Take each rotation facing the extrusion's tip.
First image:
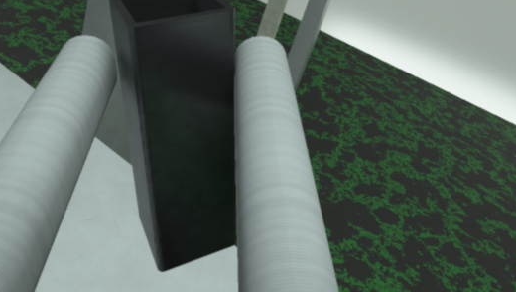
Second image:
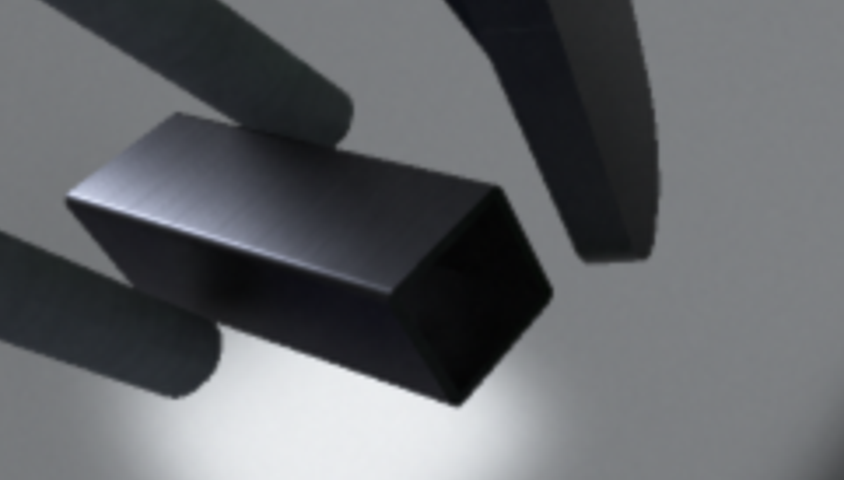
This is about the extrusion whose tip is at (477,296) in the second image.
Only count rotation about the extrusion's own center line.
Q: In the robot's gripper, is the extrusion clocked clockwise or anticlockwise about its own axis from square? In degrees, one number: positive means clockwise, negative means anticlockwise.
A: 23

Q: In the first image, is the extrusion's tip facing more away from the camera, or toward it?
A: away
